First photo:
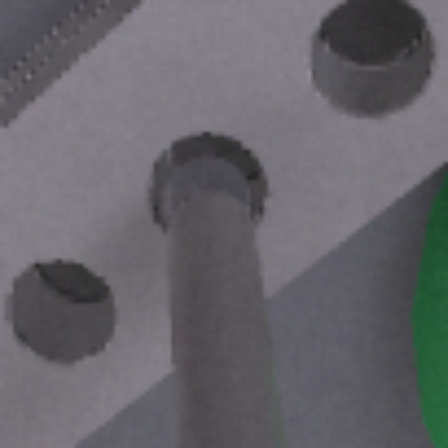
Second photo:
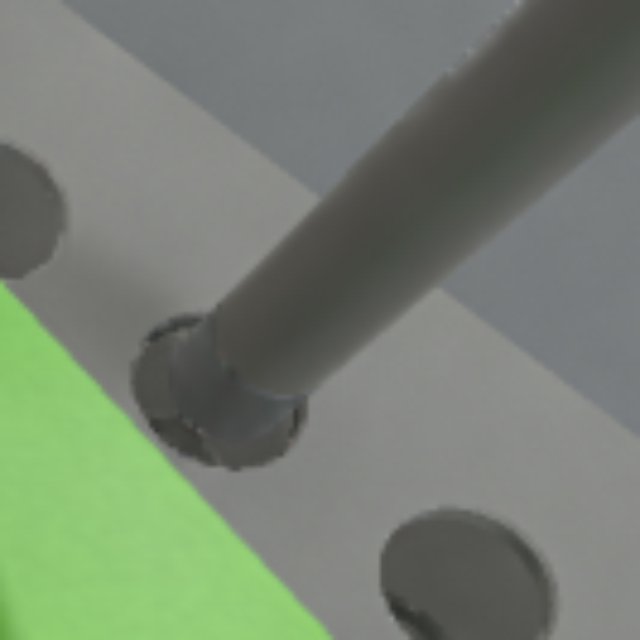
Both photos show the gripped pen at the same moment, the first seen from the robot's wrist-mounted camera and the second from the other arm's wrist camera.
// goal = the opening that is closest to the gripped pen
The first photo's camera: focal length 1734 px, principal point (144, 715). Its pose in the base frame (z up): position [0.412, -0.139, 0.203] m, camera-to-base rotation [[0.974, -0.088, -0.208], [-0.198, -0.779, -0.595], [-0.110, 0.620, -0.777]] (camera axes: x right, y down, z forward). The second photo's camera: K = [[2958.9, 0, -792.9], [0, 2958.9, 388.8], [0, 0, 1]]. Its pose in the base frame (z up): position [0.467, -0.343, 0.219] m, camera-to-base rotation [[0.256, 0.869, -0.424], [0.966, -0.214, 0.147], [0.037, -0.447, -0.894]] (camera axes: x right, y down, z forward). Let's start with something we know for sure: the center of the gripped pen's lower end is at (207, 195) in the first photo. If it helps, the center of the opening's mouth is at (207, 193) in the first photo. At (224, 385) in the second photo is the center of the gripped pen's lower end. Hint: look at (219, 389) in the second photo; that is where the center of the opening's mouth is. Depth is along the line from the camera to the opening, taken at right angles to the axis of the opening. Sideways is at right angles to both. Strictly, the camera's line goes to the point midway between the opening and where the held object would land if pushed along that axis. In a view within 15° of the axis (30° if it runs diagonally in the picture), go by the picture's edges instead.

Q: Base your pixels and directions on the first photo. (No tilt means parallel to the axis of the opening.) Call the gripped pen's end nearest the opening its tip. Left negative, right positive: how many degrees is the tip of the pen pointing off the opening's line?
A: -7°
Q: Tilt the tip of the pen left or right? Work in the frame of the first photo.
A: Right
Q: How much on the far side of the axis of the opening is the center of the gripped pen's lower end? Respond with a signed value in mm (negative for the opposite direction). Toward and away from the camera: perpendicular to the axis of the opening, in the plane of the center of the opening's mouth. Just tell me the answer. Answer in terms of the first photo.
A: -0.1
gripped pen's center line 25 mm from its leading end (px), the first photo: (215, 280)
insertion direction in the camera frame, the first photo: [0.11, -0.62, 0.78]
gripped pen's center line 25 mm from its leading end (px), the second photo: (339, 279)
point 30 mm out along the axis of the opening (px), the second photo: (350, 219)
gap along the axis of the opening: 0.9 mm
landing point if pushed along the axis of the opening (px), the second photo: (221, 389)
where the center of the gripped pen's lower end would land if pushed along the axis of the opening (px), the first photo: (207, 192)
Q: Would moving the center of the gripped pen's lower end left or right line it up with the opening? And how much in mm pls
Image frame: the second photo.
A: 0.1 mm left
